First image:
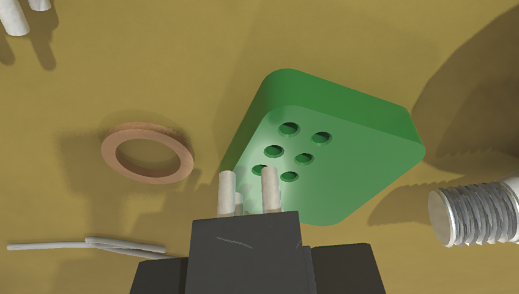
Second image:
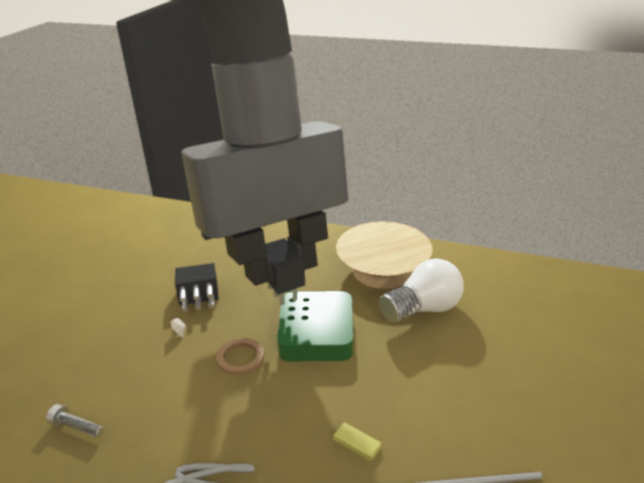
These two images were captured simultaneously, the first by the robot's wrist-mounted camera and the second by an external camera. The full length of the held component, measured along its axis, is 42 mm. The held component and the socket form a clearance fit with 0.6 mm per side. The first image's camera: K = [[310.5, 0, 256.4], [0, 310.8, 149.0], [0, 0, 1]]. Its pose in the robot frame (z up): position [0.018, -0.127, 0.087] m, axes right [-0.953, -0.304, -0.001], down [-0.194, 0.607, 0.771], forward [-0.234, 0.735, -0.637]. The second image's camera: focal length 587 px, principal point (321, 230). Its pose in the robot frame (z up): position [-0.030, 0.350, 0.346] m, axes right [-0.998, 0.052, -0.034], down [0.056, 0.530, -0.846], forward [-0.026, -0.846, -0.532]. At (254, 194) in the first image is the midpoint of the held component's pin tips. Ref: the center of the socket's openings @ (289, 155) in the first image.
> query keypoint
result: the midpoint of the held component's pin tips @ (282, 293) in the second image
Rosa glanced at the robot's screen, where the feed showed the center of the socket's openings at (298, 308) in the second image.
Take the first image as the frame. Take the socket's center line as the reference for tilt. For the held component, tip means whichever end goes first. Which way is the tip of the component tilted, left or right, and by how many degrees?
Left, 2 degrees

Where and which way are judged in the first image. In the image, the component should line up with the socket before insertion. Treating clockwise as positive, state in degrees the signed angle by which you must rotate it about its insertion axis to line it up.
+30°

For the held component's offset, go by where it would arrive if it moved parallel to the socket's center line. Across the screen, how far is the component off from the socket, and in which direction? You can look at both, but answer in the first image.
12.1 mm to the left

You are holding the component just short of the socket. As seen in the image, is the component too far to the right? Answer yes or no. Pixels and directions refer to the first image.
No

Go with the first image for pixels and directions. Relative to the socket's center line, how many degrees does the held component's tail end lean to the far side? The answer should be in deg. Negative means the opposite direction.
+1

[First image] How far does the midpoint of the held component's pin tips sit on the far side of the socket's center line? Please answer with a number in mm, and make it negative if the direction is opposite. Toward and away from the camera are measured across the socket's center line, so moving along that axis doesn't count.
-4.2
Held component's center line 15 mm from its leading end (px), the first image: (255, 240)
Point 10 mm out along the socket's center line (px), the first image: (291, 178)
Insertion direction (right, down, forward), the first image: [0.00, -0.77, 0.64]
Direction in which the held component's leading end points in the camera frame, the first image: [-0.03, -0.78, 0.62]
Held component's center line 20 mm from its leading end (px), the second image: (281, 274)
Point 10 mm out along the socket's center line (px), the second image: (298, 299)
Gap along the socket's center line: 18.1 mm
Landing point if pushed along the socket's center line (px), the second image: (284, 309)
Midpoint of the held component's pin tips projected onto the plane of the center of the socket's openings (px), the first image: (254, 149)

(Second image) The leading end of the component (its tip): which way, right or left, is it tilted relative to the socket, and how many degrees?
Left, 2°

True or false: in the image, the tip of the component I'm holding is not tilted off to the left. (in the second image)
False
